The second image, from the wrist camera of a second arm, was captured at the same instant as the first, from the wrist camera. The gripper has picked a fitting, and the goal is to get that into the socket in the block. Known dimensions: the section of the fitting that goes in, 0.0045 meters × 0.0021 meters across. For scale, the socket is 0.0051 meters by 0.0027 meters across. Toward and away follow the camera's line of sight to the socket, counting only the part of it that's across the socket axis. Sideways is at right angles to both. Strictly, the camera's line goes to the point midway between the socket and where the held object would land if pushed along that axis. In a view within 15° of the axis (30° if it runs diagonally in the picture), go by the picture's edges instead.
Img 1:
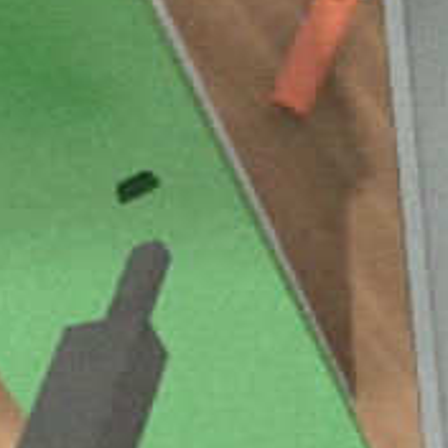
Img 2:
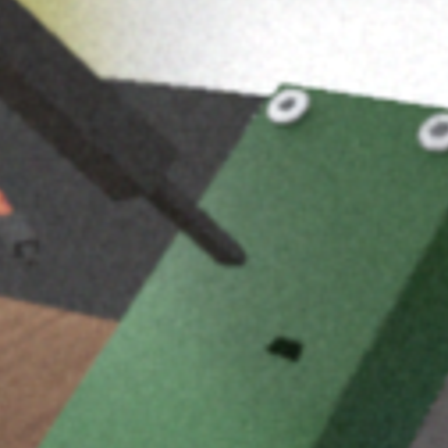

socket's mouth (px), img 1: x=136, y=186
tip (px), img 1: x=151, y=246
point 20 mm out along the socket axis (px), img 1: x=166, y=276
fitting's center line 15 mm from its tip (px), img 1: x=115, y=344
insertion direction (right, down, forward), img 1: [-0.07, -0.54, 0.84]
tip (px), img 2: x=238, y=262
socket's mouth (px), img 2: x=285, y=348
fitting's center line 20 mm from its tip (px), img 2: x=110, y=144
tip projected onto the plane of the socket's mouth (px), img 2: x=288, y=339
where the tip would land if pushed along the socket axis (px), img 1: x=129, y=178
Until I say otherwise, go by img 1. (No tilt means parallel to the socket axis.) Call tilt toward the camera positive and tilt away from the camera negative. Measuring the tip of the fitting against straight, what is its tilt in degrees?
+5°
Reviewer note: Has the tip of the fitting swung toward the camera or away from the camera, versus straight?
The tip has swung 5° toward the camera.
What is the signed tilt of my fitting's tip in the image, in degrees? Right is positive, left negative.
24°
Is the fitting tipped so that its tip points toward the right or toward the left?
Its tip points toward the right.
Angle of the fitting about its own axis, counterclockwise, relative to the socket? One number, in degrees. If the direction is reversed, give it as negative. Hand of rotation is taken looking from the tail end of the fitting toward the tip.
-1
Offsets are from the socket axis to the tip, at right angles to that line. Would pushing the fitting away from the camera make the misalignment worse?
No
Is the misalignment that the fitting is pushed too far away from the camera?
No
